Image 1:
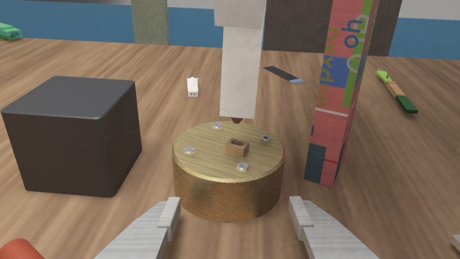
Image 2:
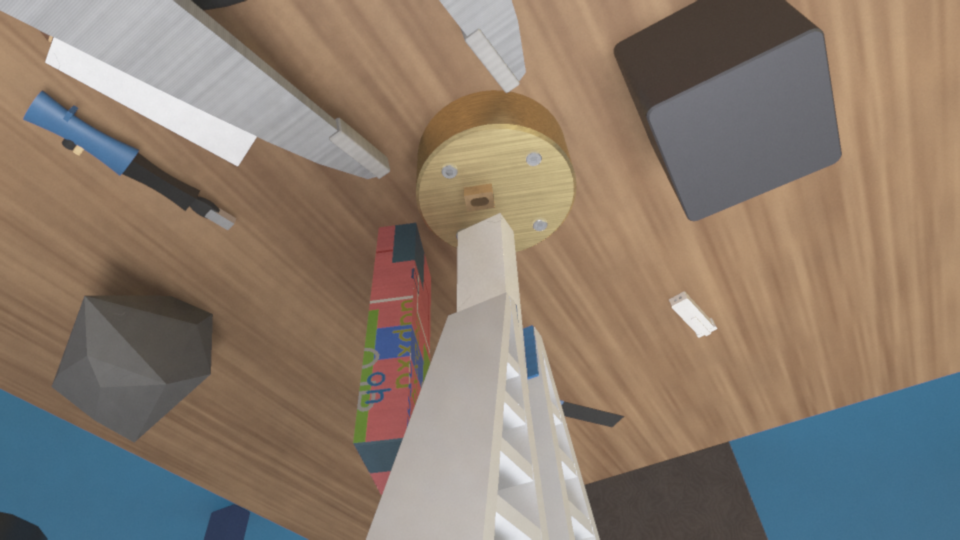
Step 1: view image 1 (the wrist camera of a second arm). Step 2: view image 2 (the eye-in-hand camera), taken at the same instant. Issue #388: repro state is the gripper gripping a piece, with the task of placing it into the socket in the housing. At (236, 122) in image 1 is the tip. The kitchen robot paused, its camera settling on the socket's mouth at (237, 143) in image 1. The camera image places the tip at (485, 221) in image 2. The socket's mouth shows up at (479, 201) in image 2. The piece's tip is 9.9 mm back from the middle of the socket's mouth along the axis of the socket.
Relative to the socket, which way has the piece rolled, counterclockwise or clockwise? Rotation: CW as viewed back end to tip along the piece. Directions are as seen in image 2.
Counterclockwise

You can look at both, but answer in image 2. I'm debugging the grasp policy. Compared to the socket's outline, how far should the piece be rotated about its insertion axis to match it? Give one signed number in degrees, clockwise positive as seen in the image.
21.7°

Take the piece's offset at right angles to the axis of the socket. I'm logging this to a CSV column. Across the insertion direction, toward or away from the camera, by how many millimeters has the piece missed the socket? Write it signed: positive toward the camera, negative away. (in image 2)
-1

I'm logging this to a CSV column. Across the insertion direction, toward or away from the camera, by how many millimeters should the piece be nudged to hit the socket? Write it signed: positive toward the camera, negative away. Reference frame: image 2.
1
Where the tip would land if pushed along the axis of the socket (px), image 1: (235, 141)
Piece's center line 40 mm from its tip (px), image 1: (243, 33)

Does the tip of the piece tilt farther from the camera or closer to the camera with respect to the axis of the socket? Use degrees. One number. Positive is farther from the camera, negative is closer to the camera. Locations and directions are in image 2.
-0.1
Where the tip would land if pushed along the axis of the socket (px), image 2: (483, 203)
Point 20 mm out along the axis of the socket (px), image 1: (239, 103)
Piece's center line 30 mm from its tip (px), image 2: (488, 289)

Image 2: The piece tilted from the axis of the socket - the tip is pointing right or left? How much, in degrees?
Right, 1.8°

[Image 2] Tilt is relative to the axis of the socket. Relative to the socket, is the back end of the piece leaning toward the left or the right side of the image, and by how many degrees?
Toward the left side, 1.8 degrees

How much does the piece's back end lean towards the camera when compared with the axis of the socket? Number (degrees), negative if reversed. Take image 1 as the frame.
0.8
